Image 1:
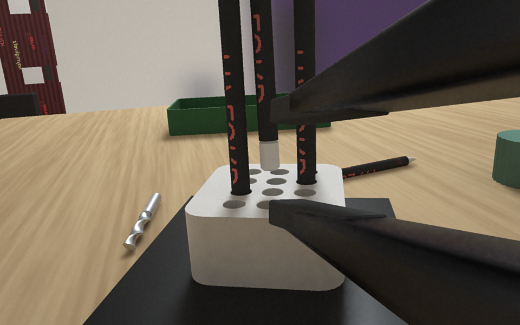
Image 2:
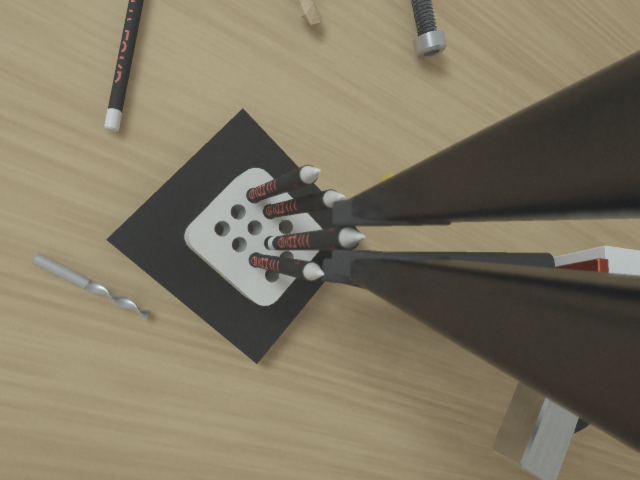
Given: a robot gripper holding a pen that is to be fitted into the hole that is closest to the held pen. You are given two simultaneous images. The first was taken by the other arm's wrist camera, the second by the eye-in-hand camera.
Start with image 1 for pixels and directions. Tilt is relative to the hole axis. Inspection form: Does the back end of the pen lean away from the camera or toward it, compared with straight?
The back end leans 4° away from the camera.

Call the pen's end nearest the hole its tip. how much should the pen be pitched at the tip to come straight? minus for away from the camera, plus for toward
-4°
